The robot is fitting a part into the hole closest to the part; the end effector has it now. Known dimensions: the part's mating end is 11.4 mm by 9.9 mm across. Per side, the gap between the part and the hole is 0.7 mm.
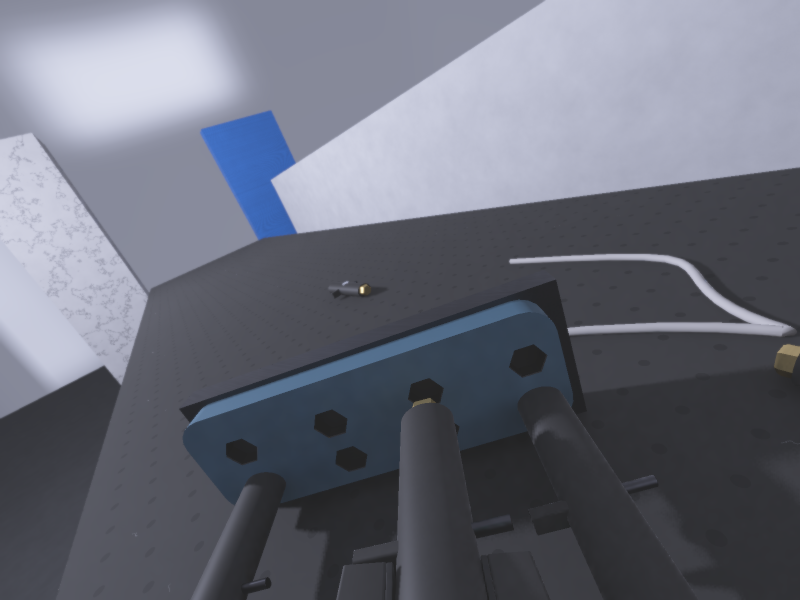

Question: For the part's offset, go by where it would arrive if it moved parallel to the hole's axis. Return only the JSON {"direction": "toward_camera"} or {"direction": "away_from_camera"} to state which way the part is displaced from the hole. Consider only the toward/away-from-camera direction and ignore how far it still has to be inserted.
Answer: {"direction": "toward_camera"}
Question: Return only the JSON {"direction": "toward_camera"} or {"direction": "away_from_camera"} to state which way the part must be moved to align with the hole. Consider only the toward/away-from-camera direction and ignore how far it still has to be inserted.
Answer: {"direction": "away_from_camera"}
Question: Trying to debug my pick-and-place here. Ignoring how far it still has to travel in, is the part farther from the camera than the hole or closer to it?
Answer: Closer
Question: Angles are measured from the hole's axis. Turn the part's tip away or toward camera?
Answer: toward
